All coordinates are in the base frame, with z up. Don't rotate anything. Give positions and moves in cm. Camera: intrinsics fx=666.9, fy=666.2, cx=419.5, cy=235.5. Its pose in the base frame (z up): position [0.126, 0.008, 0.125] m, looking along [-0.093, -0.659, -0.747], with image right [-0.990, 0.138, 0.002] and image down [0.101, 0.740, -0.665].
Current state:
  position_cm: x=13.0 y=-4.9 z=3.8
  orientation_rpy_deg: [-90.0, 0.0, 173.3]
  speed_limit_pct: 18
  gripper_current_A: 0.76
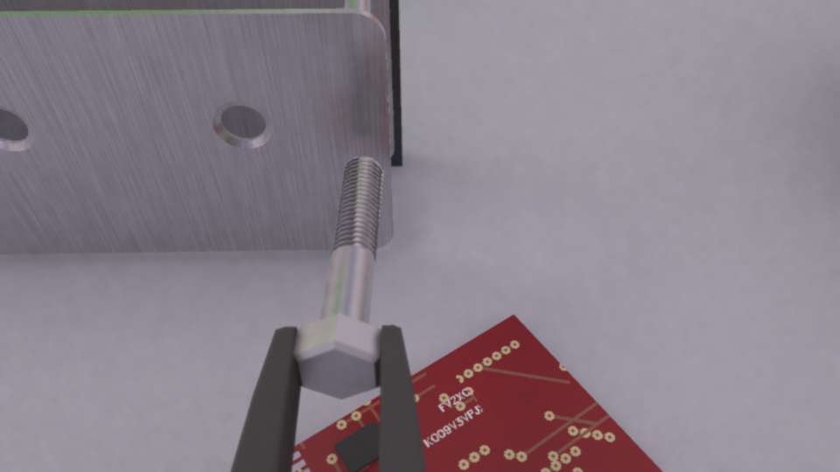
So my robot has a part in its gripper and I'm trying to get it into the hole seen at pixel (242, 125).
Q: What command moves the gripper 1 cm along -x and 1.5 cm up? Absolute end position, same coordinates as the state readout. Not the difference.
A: x=12.0 y=-4.9 z=5.3
